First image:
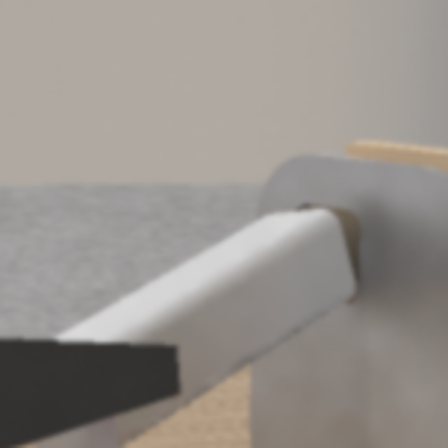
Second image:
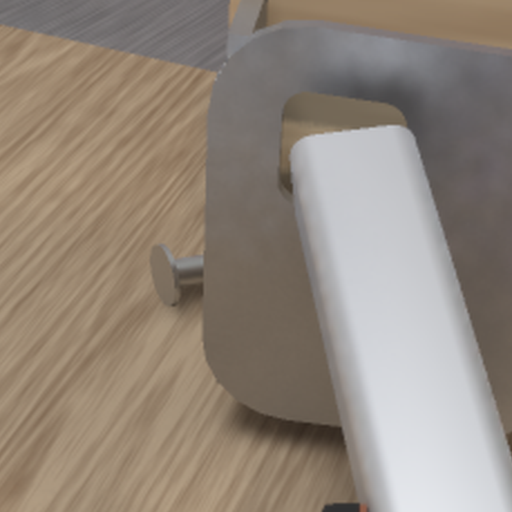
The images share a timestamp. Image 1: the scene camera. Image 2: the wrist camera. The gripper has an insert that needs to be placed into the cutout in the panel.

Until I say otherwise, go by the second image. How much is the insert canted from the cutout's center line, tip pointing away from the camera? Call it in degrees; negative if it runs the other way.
-13.5

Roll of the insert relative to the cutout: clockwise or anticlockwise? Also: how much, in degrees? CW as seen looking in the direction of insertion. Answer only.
anticlockwise, 8.5°

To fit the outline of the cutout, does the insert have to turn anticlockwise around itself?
no
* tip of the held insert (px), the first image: [307, 257]
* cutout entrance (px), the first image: [325, 254]
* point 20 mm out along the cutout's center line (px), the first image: [238, 261]
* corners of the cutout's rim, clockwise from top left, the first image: [294, 202], [361, 211], [357, 308], [291, 297]
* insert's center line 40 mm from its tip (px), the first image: [176, 338]
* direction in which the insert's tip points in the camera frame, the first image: [0.43, -0.30, 0.85]
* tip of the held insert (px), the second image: [354, 179]
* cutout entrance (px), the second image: [341, 156]
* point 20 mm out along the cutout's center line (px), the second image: [329, 227]
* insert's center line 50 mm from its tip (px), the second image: [433, 484]
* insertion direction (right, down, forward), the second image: [0.01, -0.65, 0.76]
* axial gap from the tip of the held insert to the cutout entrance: 6.4 mm
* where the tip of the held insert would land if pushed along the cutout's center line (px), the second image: [357, 158]
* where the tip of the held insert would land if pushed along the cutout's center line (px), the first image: [334, 255]

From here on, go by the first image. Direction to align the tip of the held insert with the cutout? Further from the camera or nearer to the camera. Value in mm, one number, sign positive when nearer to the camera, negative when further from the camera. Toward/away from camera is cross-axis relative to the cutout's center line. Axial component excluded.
-2.1
